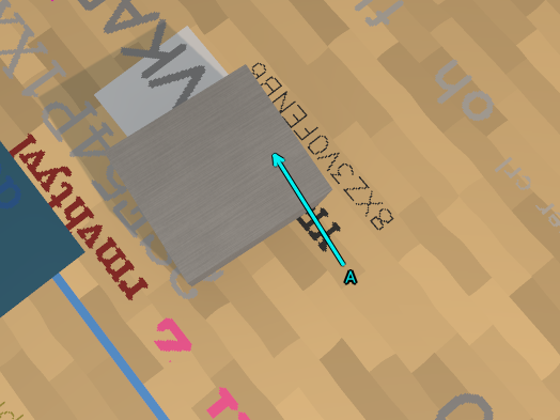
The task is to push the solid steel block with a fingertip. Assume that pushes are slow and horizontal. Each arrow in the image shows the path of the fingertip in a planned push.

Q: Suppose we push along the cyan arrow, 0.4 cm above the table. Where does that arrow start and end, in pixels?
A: From (343, 264) to (274, 155)

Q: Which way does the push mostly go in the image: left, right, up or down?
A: up

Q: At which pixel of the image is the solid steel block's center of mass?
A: (217, 179)

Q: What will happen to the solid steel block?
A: It slides, and turns counterclockwise by about 40° (seen from above).
